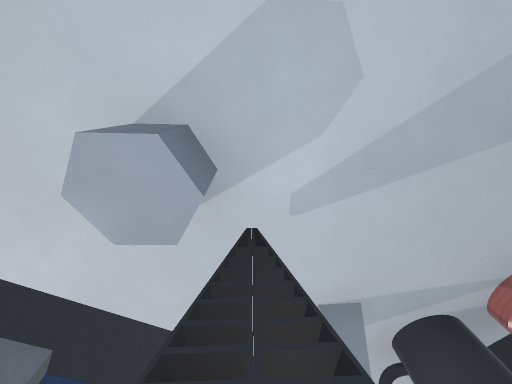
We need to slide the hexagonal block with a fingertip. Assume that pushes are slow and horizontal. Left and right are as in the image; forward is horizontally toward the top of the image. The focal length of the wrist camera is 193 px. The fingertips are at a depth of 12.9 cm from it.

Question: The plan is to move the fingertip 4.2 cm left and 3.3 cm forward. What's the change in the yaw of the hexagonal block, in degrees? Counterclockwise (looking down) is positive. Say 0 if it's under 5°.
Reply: 0
